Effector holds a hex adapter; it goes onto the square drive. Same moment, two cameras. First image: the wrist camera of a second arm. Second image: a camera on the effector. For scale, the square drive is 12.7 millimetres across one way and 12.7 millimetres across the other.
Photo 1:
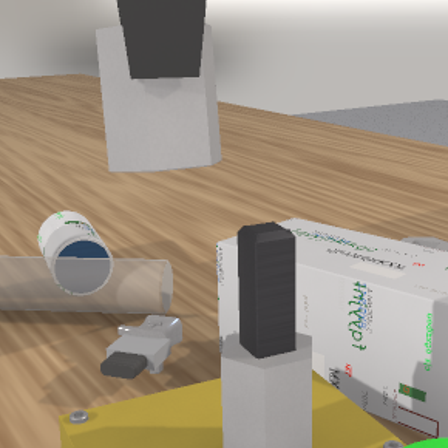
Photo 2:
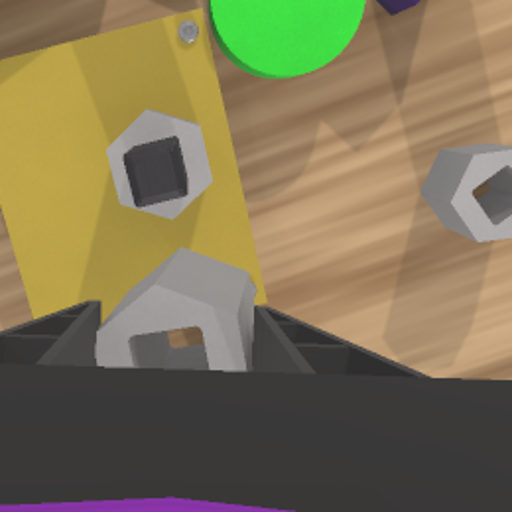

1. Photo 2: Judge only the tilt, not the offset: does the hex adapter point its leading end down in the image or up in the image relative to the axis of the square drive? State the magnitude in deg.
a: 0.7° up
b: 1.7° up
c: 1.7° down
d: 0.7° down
b
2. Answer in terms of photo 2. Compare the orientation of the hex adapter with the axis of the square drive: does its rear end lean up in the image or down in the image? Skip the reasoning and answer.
Down
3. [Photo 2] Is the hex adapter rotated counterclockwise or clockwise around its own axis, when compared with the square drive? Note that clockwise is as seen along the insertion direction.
Clockwise
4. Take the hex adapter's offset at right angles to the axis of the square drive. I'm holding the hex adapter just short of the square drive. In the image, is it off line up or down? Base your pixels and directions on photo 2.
down
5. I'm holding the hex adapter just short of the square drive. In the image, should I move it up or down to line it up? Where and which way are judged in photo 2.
up
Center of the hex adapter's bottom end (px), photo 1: (167, 166)
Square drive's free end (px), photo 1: (266, 227)
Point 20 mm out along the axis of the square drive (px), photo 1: (265, 157)
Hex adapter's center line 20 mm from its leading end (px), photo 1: (160, 87)
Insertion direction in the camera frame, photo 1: [0.01, 0.97, 0.25]
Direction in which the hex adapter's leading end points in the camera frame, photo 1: [0.07, 0.99, 0.13]
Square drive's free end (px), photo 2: (155, 175)
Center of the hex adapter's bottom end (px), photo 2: (194, 315)
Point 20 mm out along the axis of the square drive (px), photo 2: (152, 183)
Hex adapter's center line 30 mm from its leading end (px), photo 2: (175, 358)
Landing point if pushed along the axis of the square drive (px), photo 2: (193, 294)
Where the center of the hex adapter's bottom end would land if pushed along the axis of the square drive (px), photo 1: (170, 244)
